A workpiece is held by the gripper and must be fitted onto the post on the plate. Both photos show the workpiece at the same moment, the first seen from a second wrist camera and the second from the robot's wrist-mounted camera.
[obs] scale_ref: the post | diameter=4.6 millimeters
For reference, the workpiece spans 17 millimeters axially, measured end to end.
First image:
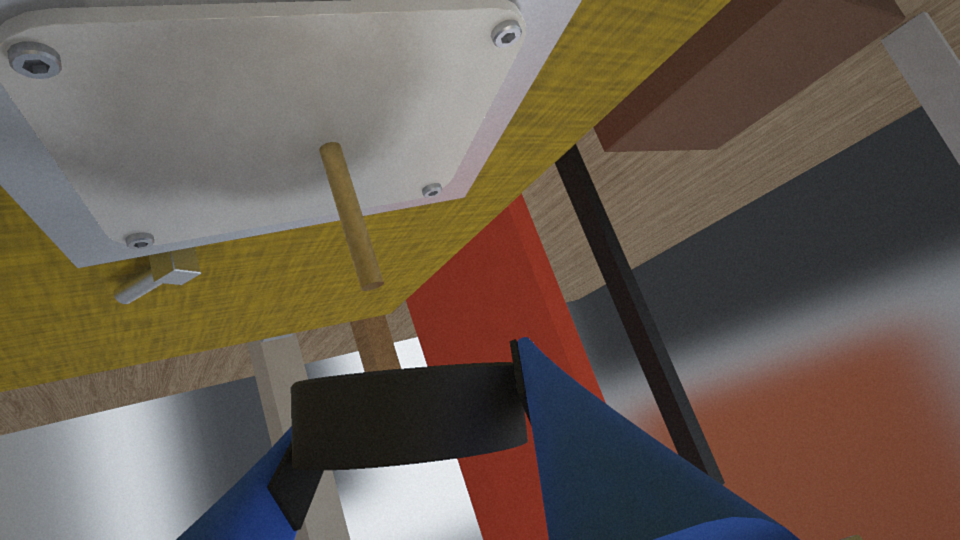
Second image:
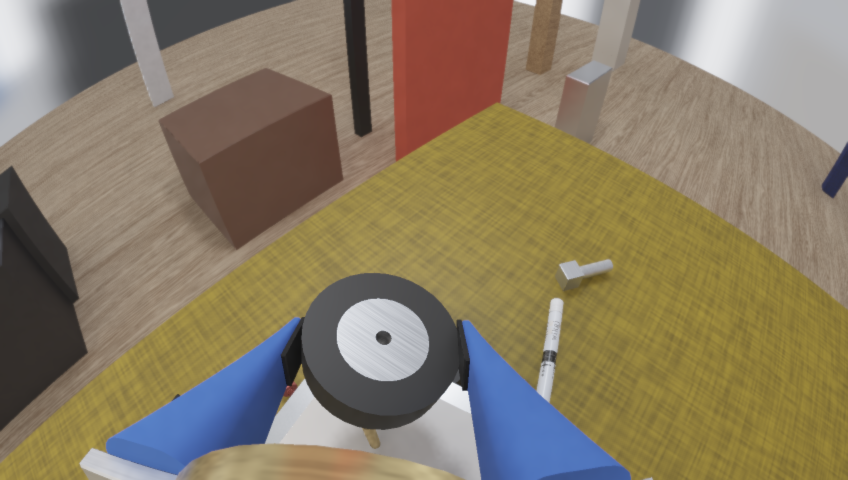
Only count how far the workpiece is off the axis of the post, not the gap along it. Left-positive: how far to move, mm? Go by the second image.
9.0 mm
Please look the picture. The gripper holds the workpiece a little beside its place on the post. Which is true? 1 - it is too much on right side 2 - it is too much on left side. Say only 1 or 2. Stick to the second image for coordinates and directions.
1
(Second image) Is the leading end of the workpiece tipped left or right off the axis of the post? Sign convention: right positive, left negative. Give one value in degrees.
-14
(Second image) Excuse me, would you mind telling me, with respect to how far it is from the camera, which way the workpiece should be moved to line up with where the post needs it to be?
Nearer the camera
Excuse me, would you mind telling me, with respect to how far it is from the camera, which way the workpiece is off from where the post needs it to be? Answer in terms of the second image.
Too far from the camera
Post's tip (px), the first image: (372, 286)
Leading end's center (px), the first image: (408, 373)
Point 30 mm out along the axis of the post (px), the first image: (418, 434)
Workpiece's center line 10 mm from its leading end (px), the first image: (411, 419)
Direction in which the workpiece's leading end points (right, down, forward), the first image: [-0.09, -0.97, 0.21]
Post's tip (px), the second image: (366, 423)
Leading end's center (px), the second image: (374, 360)
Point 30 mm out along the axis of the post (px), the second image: (355, 394)
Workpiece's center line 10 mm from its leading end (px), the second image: (379, 347)
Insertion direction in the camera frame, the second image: [-0.02, 0.67, 0.74]
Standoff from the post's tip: 16.5 mm
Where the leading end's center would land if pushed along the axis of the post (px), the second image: (378, 378)
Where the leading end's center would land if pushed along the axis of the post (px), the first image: (387, 305)
